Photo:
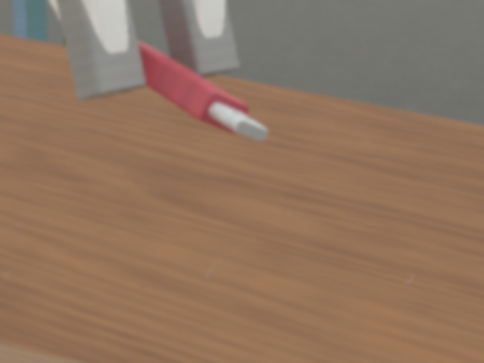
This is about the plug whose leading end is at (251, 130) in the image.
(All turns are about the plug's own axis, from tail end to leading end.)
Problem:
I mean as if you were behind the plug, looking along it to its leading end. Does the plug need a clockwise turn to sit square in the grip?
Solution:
Yes
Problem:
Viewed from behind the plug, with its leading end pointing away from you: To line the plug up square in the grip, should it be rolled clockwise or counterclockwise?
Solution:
Clockwise
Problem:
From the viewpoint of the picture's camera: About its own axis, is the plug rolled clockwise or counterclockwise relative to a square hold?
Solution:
Clockwise
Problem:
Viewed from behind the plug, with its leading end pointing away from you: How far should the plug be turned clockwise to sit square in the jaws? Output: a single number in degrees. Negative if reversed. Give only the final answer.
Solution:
27
